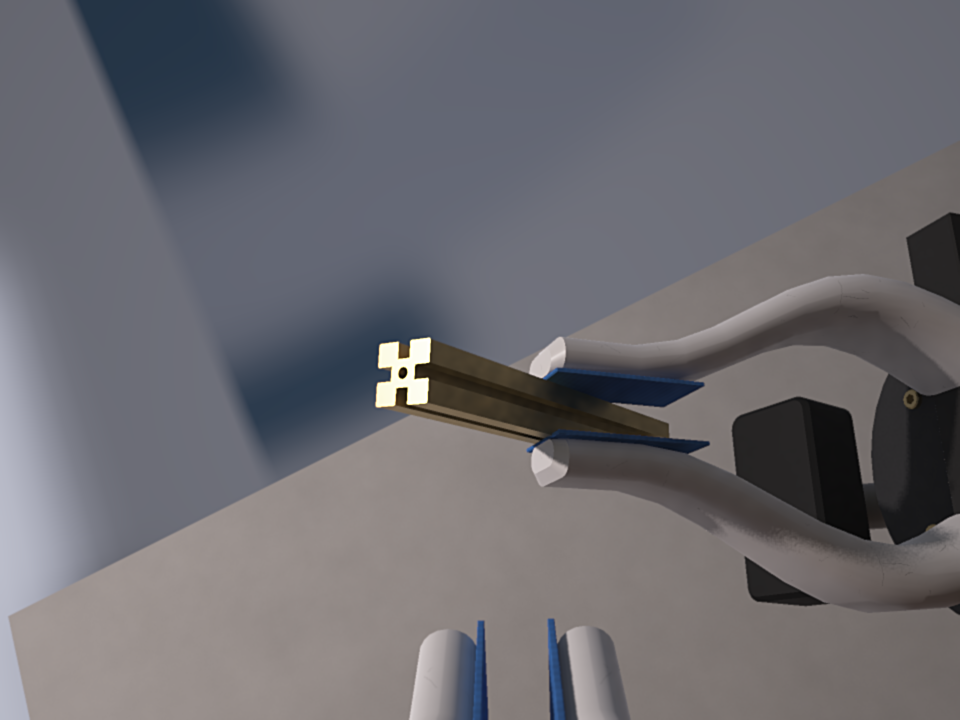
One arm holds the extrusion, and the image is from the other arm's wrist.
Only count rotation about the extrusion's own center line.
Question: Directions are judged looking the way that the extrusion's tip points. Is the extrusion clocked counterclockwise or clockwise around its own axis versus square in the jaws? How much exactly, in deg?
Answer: Counterclockwise, 6°
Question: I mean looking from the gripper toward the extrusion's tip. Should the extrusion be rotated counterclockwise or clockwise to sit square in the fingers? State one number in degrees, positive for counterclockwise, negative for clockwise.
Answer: -6
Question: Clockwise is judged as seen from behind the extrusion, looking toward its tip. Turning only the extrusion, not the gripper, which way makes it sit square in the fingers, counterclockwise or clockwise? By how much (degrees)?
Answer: Clockwise, 6°
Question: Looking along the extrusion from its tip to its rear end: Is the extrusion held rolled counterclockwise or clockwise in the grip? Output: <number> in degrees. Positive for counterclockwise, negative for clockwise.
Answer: -6
